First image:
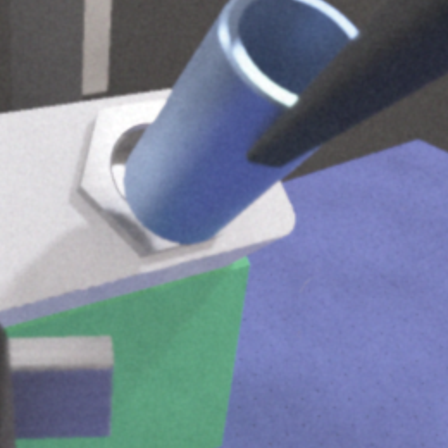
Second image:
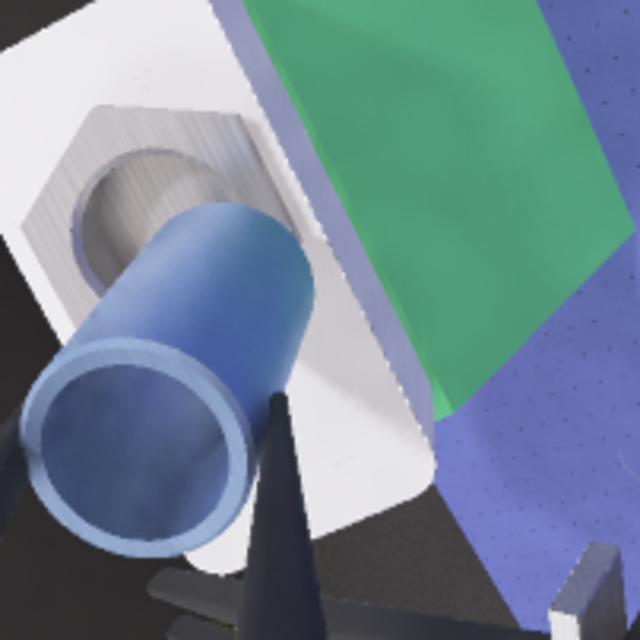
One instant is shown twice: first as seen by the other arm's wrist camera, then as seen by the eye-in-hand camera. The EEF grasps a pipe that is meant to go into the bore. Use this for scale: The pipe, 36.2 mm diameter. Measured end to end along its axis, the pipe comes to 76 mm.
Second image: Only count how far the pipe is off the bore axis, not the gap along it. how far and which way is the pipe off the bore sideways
19.2 mm right
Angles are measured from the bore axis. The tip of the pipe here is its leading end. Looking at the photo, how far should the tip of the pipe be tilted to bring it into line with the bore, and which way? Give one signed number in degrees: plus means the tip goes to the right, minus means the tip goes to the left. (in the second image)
-3°
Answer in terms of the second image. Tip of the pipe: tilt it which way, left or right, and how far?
3° to the left
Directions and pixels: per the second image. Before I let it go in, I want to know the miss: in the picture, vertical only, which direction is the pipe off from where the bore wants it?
Down
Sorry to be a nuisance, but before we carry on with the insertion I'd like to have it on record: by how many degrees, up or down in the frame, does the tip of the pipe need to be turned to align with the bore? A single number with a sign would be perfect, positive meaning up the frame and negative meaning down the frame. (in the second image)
-2°
